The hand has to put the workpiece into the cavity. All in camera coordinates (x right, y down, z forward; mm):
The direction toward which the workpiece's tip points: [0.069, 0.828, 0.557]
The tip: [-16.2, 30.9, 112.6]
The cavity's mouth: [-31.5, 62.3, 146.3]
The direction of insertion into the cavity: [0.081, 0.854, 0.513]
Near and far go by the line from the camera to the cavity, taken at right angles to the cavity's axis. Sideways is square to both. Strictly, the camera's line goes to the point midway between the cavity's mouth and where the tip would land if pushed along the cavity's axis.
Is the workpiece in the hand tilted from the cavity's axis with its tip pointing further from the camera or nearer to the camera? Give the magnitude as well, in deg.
3.0° further

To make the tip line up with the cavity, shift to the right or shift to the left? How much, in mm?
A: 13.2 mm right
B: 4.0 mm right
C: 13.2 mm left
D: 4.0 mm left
C

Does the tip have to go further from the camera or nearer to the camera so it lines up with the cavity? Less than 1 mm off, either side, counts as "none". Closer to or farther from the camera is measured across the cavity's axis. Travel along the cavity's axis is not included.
further
